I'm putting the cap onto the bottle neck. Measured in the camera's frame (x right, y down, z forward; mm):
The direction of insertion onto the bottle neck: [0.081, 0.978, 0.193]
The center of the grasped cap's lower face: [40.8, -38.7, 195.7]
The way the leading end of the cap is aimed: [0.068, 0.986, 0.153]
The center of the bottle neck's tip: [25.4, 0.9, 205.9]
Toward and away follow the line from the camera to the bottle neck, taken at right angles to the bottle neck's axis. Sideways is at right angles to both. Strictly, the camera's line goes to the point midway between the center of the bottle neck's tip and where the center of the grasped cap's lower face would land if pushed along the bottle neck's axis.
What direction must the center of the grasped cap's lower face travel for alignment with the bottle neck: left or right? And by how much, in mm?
left, 18.8 mm
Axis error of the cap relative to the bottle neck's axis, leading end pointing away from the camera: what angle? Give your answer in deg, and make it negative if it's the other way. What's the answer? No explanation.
-2
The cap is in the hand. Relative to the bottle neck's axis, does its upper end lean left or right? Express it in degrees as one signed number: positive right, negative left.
0
